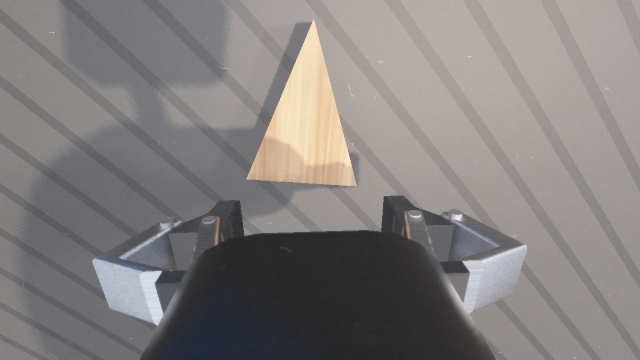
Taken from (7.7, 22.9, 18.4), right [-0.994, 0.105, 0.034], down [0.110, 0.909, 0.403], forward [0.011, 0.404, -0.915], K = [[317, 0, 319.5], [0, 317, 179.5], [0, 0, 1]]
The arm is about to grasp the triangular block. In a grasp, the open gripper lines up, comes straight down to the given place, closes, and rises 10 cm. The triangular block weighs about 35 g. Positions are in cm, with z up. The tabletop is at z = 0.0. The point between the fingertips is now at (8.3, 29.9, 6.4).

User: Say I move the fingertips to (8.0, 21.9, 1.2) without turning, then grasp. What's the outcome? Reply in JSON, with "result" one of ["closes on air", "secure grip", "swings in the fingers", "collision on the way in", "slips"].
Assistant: {"result": "secure grip"}

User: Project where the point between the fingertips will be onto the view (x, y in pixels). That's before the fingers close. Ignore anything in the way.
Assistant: (298, 19)

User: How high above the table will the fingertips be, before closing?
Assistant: 1.2 cm

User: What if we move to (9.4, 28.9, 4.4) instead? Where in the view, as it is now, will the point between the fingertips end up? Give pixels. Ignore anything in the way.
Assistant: (286, 179)

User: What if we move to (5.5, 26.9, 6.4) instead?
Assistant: (374, 142)

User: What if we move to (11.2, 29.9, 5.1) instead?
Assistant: (251, 208)

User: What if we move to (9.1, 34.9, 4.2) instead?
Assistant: (309, 274)

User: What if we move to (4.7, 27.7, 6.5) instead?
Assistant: (396, 159)

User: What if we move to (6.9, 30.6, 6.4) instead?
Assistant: (344, 226)

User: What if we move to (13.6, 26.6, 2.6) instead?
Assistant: (199, 132)

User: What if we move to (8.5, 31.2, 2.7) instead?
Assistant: (310, 203)
